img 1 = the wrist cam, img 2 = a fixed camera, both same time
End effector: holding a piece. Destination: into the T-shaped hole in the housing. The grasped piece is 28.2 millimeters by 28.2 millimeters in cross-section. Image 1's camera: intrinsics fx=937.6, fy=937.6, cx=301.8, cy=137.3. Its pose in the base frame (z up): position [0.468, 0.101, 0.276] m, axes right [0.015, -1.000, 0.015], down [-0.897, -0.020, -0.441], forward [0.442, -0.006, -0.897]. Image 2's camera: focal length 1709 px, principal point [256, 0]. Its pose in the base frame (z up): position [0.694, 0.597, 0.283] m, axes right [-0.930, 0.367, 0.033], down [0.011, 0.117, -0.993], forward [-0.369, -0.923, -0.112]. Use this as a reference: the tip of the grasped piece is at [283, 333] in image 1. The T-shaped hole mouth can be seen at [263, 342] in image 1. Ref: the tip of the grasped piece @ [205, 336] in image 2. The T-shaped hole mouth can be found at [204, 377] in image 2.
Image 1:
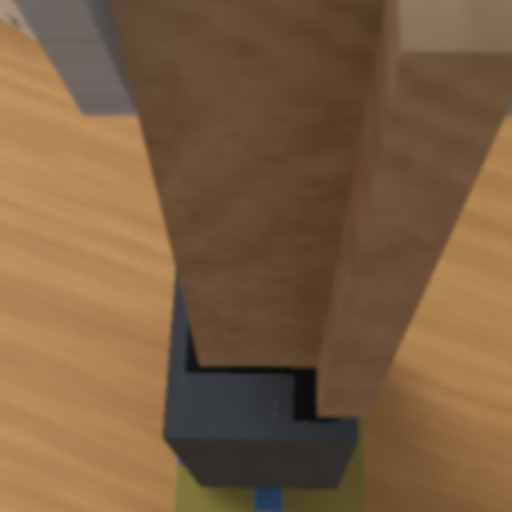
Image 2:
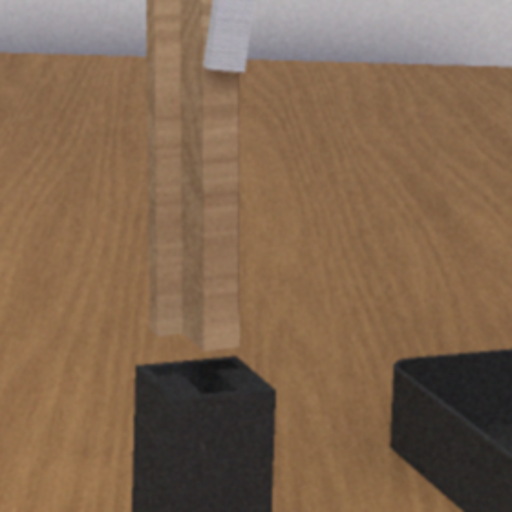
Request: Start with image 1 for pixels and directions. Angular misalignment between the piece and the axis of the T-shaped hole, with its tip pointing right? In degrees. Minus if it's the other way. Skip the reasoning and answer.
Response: -1

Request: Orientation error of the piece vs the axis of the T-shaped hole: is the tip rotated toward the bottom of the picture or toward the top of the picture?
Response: down

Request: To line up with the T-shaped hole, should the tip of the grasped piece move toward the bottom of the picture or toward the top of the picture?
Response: up

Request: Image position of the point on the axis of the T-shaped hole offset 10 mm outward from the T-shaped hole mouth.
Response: [262, 328]

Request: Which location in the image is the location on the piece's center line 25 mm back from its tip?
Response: [285, 285]

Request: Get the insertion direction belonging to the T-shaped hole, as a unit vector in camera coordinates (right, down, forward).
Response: [-0.01, 0.44, 0.90]

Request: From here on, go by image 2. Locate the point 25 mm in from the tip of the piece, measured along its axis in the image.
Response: [205, 259]

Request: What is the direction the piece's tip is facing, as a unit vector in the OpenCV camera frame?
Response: [0.00, 0.99, 0.11]

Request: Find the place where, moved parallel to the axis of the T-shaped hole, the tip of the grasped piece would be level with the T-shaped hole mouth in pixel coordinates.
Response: [204, 373]

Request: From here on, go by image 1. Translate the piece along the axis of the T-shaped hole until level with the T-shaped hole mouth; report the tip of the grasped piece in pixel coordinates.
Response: [283, 349]

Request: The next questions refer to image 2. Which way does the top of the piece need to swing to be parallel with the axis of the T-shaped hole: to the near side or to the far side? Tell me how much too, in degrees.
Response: 0 deg

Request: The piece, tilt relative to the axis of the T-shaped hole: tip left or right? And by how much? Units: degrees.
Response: 2 deg right

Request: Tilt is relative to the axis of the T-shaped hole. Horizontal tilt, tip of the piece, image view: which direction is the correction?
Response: Left
